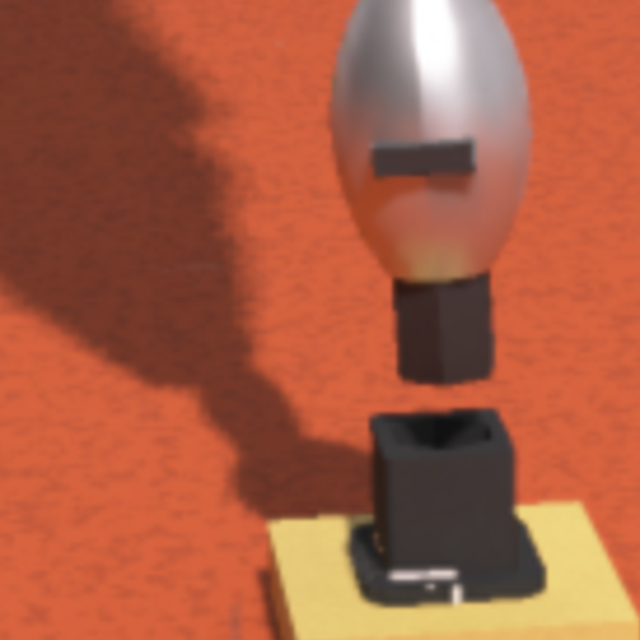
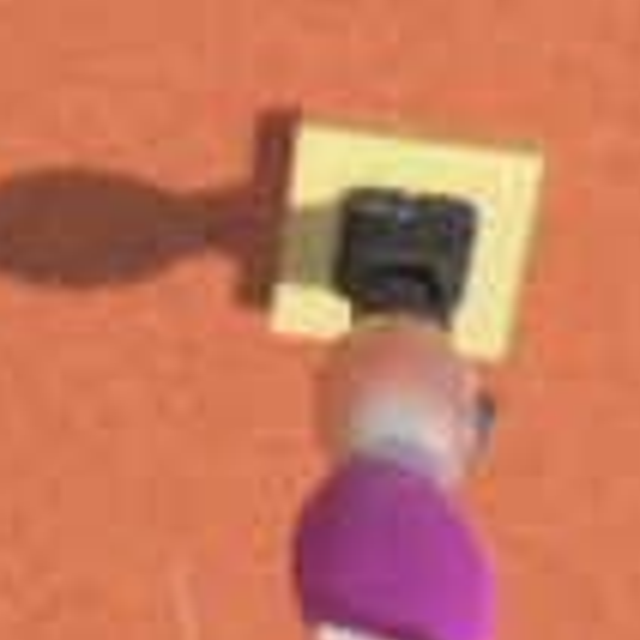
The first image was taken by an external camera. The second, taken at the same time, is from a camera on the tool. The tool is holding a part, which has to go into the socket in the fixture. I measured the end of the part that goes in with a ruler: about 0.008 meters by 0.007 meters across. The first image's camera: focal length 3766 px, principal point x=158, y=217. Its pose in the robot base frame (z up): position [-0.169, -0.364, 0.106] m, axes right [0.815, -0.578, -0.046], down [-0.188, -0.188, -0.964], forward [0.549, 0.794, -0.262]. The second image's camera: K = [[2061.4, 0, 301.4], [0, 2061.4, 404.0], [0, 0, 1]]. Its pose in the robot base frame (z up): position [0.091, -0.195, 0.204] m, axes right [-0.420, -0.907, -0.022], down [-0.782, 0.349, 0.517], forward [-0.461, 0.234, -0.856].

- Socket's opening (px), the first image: x=441, y=432
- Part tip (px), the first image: x=447, y=372
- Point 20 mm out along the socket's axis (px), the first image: x=434, y=172
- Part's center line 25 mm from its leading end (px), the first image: x=424, y=43
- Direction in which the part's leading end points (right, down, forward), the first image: [0.08, 0.97, 0.24]
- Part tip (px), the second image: x=396, y=306
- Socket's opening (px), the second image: x=406, y=294
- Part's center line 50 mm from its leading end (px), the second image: x=390, y=620
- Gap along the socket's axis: 4 mm
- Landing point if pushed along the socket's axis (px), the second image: x=395, y=287
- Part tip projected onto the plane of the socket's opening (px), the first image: x=449, y=427
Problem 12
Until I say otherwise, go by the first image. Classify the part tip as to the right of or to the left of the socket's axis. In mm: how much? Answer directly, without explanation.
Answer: Right, 1 mm
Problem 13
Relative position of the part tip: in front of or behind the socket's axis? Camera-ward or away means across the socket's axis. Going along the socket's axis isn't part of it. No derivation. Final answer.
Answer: Behind
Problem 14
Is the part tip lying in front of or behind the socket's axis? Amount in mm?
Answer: Behind, 1 mm
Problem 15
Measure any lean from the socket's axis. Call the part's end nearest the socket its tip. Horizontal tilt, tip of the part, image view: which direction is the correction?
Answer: Left
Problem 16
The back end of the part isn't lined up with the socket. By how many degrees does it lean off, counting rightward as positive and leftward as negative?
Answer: -2.2°
